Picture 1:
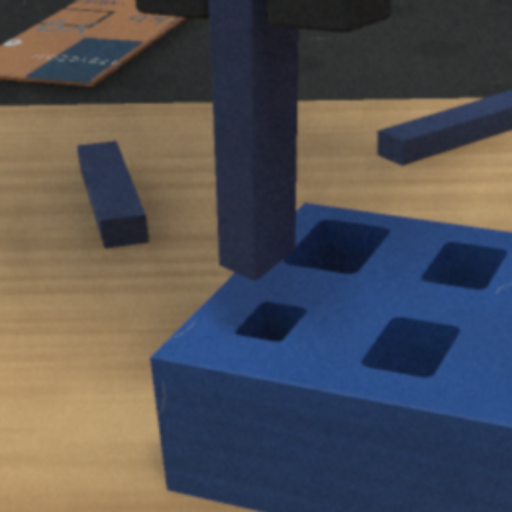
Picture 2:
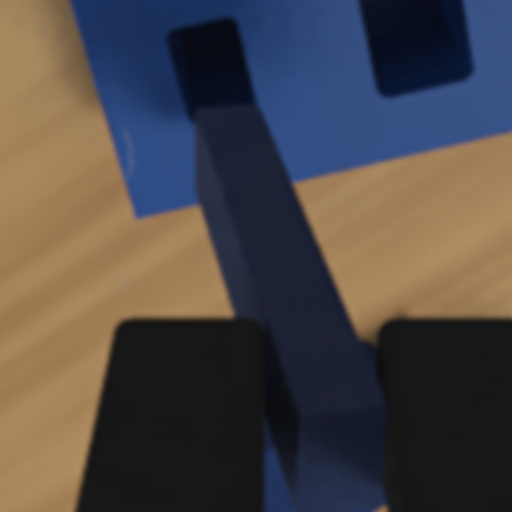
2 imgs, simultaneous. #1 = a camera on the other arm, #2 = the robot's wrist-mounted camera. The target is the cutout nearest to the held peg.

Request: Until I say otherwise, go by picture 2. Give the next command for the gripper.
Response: Tilt the held peg's tail end 8° left and 7° towards the camera, pivoting on its tip. Turn it 13° counterclockwise, as seen from its tail end. Move the held peg 1 mm left and 4 mm towards the camera. Then slide it straight in.
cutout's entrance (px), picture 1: [271, 321]
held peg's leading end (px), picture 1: [257, 256]
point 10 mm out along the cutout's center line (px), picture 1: [268, 258]
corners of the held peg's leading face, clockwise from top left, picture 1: [217, 264], [259, 232], [296, 248], [255, 281]
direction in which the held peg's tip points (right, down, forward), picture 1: [-0.04, 0.70, 0.71]
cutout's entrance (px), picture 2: [212, 71]
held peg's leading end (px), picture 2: [227, 150]
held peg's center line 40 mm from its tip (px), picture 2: [326, 420]
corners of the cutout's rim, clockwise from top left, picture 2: [163, 31], [235, 14], [259, 109], [189, 126]
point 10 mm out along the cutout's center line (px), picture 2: [215, 107]
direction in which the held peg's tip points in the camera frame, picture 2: [-0.20, -0.53, 0.82]
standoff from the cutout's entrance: 12 mm
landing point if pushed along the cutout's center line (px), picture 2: [223, 104]
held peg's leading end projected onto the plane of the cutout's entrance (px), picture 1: [262, 333]
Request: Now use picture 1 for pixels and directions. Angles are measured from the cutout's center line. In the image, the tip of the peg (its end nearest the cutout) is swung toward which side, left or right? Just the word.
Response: left
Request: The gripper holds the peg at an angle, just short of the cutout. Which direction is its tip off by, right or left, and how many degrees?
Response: Left, 2 degrees
